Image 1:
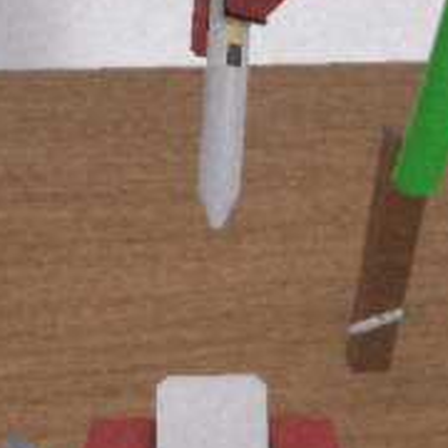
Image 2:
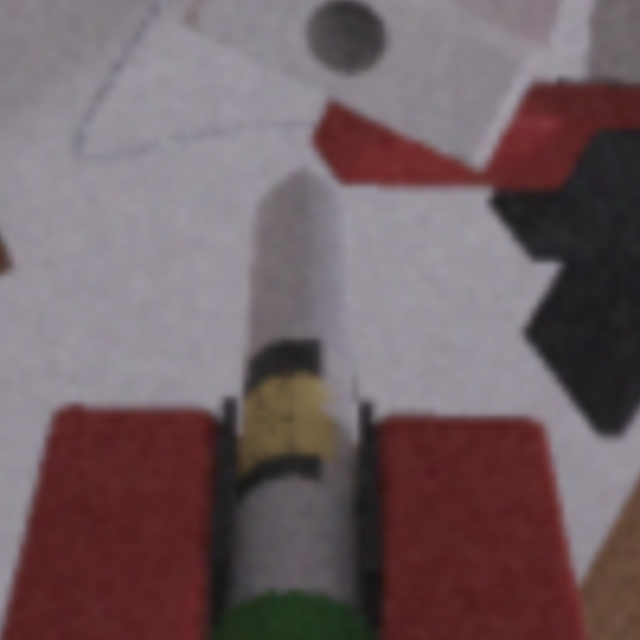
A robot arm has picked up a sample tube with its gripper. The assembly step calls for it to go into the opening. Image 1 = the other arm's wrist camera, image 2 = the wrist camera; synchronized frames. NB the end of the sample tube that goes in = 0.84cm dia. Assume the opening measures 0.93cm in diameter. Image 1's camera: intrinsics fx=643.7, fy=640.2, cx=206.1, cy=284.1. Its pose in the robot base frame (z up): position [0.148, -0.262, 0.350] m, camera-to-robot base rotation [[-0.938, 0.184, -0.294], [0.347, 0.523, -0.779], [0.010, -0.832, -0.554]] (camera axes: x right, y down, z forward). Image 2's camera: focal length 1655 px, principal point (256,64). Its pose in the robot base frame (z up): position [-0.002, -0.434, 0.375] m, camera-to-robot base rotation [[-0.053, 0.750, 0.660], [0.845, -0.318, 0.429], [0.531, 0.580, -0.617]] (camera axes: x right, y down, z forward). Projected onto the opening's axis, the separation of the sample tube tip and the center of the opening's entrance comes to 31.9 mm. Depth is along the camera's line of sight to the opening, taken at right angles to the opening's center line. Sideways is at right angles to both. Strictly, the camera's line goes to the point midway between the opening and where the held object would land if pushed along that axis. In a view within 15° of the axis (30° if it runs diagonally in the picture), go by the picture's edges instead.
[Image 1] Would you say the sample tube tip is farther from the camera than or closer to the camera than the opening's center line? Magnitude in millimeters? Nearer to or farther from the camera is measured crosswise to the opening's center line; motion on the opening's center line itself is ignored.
closer, 2.7 mm
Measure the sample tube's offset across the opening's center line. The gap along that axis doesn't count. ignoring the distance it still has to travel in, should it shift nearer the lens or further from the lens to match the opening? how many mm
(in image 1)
further from the lens, 2.7 mm
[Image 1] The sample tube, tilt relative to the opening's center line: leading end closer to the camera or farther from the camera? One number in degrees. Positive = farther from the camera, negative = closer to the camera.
12
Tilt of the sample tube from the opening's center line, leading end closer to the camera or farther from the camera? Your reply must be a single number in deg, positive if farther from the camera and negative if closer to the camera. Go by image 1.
12
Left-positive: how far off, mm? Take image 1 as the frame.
-0.9 mm
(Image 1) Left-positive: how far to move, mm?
0.9 mm
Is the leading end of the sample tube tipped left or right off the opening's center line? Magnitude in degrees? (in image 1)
left, 4 deg
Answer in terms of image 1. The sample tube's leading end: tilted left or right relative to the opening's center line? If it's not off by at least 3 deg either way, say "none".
left
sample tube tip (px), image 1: (215,228)
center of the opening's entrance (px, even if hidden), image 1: (212,390)
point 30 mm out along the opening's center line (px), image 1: (211,241)
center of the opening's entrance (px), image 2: (346,37)
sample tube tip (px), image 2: (302,177)
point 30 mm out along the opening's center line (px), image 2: (278,162)
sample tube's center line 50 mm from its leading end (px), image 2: (295,553)
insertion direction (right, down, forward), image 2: [0.26, -0.41, 0.87]
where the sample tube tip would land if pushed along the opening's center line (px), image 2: (371,41)
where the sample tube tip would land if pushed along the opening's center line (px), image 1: (217,388)
